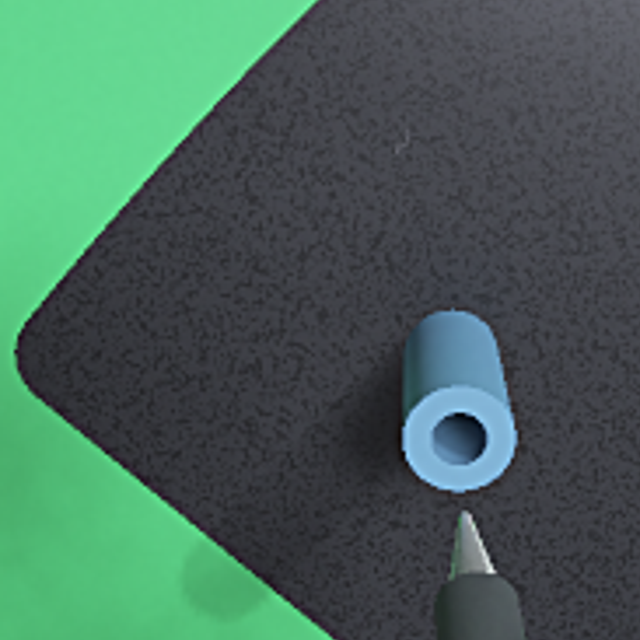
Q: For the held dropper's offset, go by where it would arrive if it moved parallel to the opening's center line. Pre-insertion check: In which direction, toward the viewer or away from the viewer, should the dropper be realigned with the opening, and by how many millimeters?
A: Toward the viewer, 1.3 mm
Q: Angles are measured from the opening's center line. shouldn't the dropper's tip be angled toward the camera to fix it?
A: no
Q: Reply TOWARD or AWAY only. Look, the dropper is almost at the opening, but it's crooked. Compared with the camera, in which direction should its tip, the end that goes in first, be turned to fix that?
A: AWAY
